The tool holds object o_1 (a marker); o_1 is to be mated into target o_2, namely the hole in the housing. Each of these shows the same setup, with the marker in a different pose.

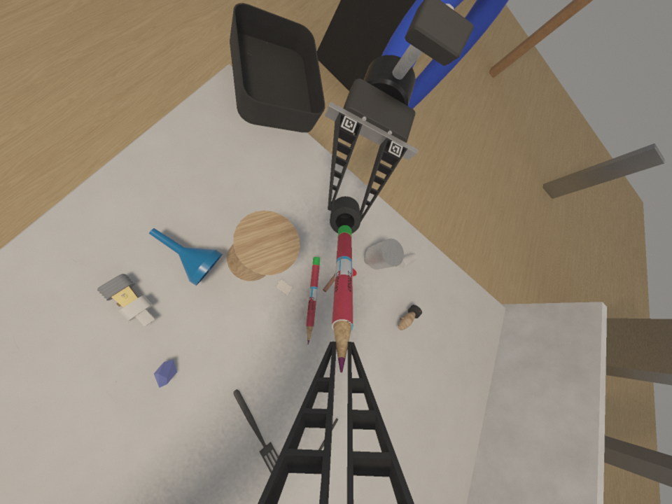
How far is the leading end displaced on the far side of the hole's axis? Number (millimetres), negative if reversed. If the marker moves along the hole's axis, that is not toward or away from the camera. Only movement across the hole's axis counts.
0.0
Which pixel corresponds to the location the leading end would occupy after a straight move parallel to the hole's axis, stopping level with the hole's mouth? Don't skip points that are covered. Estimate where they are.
[345, 221]
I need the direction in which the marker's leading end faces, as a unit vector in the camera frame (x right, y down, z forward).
[0.04, -0.56, 0.83]

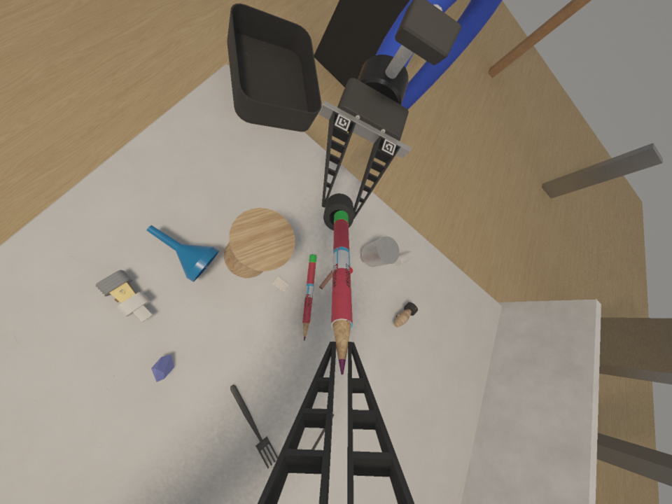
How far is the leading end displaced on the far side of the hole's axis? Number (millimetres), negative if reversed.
-15.8
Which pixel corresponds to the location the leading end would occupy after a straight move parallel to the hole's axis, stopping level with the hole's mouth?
[341, 204]
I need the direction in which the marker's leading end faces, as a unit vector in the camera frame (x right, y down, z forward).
[0.01, -0.66, 0.75]

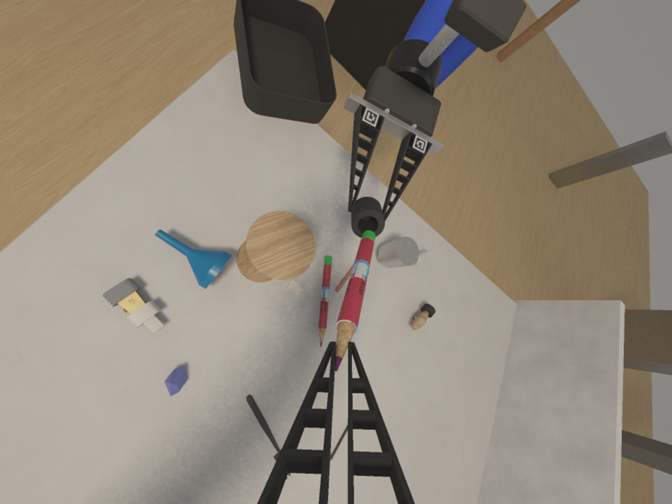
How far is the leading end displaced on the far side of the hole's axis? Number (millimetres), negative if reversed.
10.5
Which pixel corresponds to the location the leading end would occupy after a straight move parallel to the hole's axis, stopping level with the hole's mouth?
[368, 234]
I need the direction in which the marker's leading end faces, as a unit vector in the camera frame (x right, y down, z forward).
[0.22, -0.52, 0.83]

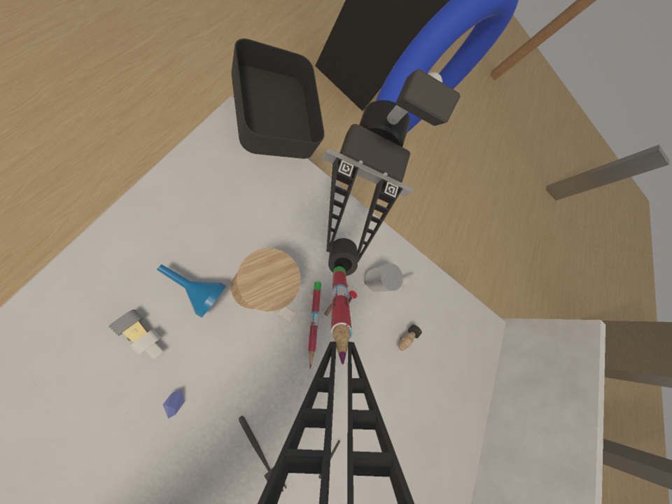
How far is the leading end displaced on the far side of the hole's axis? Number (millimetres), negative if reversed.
0.4
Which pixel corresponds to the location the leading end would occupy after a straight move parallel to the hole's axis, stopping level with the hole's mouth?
[339, 265]
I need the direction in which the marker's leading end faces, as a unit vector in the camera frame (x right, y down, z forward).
[0.00, -0.24, 0.97]

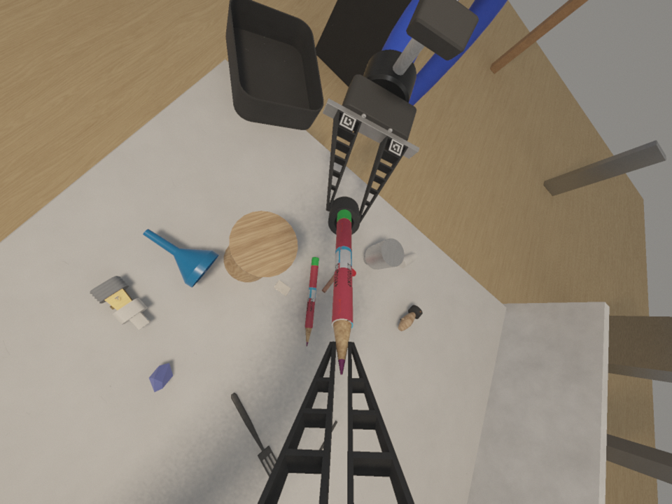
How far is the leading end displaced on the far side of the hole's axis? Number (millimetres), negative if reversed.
-14.8
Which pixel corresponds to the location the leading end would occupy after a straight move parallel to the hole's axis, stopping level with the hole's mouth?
[344, 209]
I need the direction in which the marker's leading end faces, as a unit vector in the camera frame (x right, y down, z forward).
[0.03, -0.66, 0.75]

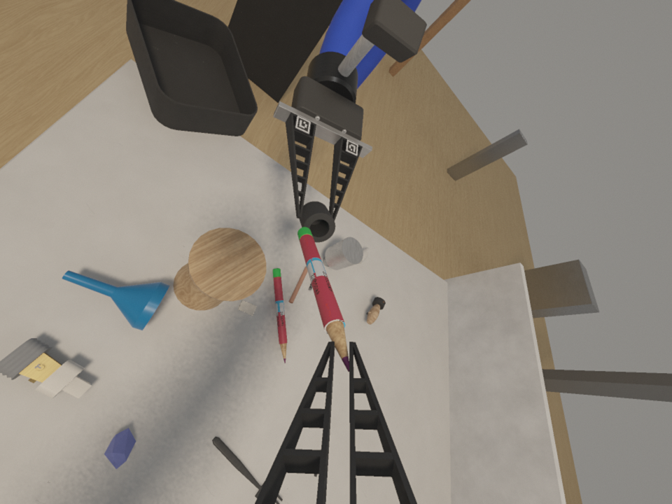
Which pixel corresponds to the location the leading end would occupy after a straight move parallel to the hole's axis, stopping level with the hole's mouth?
[303, 232]
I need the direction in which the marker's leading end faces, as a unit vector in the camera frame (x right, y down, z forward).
[-0.25, -0.54, 0.80]

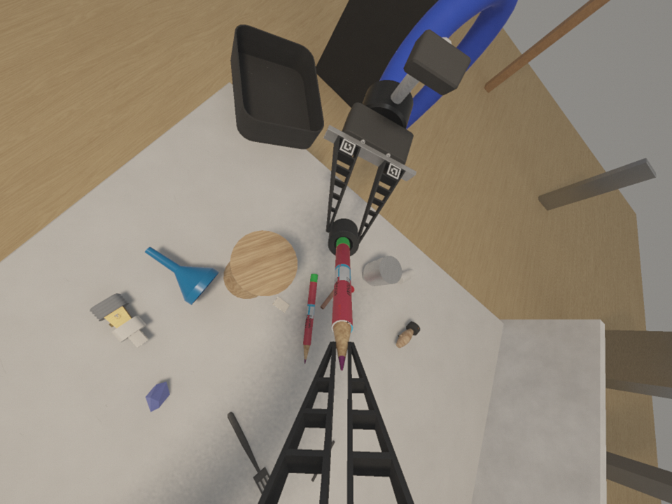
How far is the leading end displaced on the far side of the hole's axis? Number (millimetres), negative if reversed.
-5.6
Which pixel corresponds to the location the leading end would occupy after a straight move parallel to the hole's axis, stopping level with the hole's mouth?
[343, 240]
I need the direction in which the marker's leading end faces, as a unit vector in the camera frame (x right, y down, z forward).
[0.03, -0.47, 0.88]

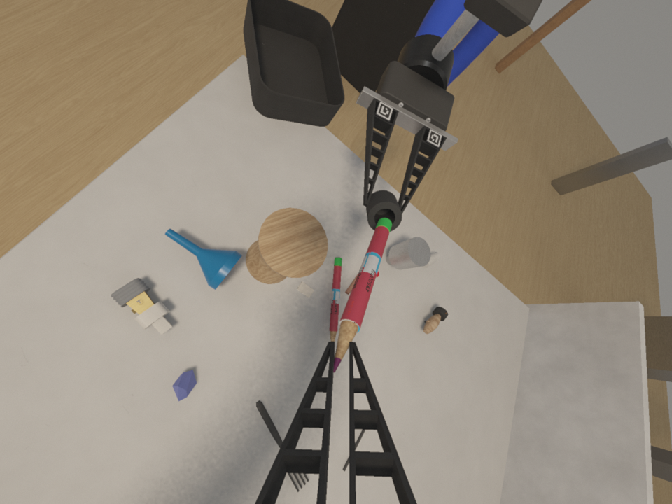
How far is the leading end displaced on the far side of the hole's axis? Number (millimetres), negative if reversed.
3.2
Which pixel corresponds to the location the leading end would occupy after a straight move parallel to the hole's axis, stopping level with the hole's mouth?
[384, 221]
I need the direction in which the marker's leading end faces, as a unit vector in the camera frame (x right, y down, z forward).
[0.32, -0.60, 0.73]
